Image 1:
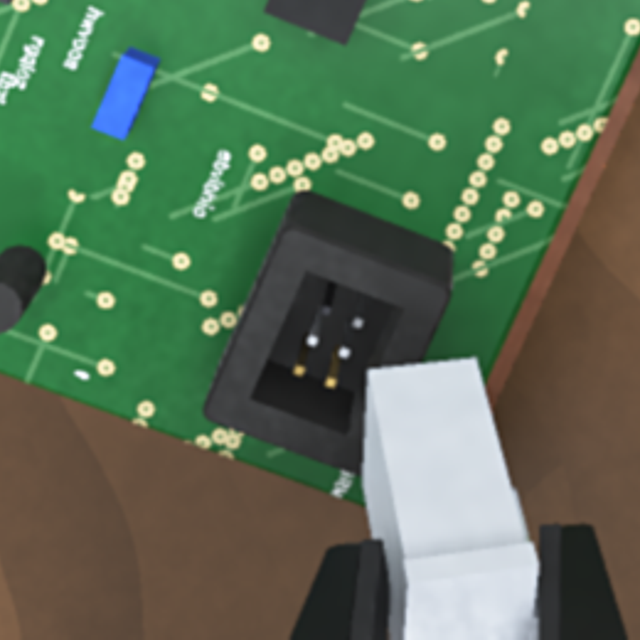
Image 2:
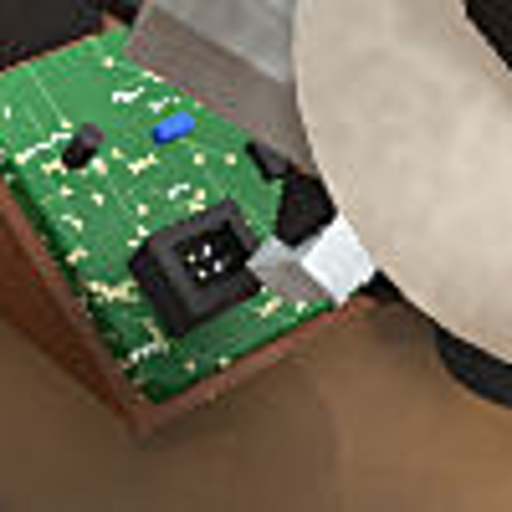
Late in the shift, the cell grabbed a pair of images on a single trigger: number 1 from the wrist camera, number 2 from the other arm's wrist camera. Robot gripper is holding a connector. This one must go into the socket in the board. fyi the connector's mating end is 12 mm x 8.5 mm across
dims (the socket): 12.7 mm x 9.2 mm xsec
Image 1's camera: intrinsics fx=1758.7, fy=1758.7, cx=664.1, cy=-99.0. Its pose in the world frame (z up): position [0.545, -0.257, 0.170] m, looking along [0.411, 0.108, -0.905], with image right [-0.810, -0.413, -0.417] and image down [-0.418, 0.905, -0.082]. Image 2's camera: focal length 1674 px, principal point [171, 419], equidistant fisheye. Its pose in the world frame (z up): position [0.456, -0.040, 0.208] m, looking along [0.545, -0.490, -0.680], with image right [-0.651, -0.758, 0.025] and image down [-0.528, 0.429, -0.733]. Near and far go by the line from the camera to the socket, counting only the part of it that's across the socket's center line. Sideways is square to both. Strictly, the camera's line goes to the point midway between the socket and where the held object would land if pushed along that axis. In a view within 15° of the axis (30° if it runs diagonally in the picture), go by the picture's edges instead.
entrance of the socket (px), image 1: [326, 353]
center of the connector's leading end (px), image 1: [418, 418]
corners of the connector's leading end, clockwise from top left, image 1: [367, 367], [474, 355], [465, 467], [362, 480]
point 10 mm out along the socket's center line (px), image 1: [315, 404]
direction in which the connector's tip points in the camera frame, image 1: [-0.28, -0.47, 0.84]
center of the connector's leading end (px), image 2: [287, 255]
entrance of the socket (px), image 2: [214, 255]
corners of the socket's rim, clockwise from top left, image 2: [170, 246], [227, 218], [257, 264], [200, 293]
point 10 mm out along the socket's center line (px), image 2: [239, 230]
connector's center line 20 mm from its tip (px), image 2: [342, 250]
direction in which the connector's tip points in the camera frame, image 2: [-0.35, -0.05, 0.94]
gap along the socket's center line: 12.8 mm
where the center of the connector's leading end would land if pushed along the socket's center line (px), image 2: [253, 287]
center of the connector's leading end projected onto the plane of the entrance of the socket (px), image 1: [424, 353]
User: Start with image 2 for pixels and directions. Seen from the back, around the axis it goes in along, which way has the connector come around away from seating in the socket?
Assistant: Counterclockwise
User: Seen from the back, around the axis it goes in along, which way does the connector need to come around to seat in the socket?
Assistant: Clockwise
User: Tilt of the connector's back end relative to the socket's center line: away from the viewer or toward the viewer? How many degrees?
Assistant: toward, 17°
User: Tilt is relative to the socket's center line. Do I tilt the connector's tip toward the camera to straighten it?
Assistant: Yes.
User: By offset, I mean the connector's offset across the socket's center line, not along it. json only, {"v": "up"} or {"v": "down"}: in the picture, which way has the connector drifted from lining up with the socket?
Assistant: {"v": "down"}
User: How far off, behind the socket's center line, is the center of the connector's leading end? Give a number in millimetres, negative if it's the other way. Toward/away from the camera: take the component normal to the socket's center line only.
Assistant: 1.3
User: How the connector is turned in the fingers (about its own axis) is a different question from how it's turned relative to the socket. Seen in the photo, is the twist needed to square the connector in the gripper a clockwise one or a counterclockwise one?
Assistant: It's a counterclockwise twist.
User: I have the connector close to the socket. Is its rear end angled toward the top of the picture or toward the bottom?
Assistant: Bottom
